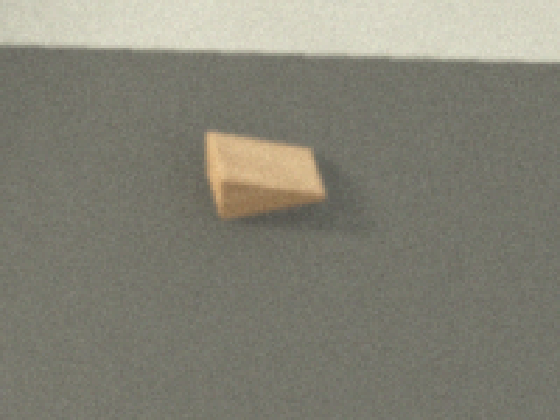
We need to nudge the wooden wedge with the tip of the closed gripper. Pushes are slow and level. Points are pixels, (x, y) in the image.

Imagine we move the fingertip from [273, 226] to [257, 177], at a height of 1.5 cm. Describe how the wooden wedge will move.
It slides along with almost no turn.
